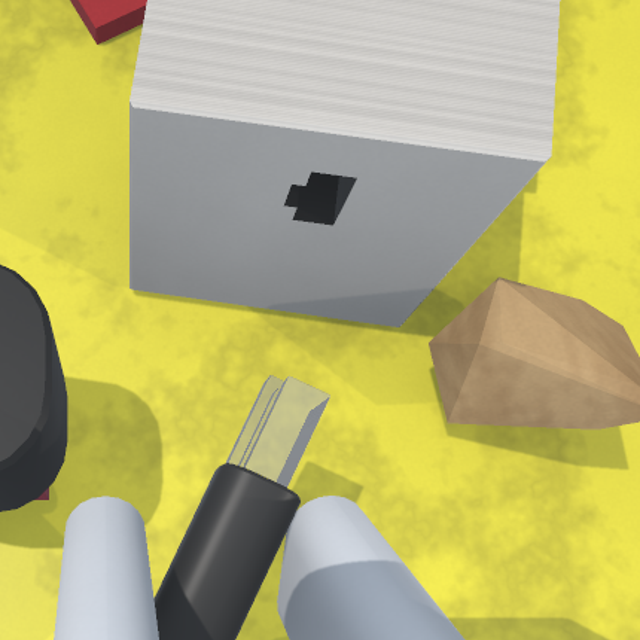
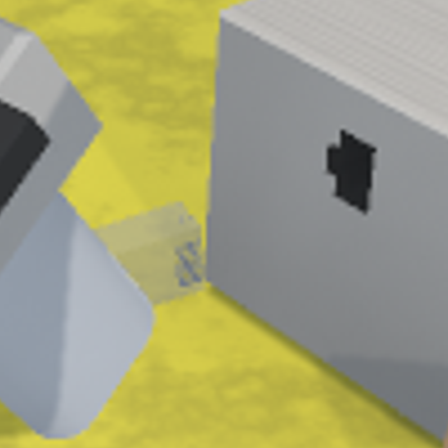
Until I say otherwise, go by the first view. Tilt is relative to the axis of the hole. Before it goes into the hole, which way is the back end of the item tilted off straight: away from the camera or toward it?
The back end is tilted 4° away from the camera.

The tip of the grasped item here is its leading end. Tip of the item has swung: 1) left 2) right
2

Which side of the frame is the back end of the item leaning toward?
Left

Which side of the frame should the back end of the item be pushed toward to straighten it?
Right
